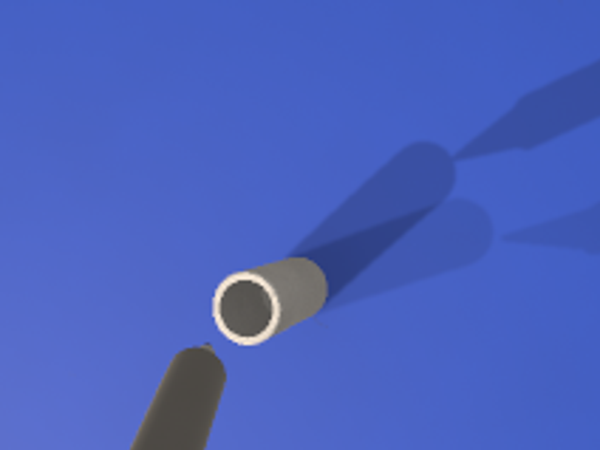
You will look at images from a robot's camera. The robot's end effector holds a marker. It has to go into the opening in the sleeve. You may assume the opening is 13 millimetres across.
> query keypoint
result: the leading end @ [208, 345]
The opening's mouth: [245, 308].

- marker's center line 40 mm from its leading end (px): [174, 431]
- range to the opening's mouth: 19.4 cm
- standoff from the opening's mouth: 11.9 mm
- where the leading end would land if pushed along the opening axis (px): [230, 335]
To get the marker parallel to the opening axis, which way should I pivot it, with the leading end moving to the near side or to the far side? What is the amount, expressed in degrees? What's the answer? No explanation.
near side, 9.5 deg
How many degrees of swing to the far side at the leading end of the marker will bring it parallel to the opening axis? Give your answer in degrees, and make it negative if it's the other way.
-9.5
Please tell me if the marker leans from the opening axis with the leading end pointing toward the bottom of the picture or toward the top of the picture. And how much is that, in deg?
up, 15.3 deg
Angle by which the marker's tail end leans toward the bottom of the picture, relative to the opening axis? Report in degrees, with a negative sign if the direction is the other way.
15.3
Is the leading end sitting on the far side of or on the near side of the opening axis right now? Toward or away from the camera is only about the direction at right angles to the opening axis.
far side
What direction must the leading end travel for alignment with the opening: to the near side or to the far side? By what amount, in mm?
near side, 6.1 mm
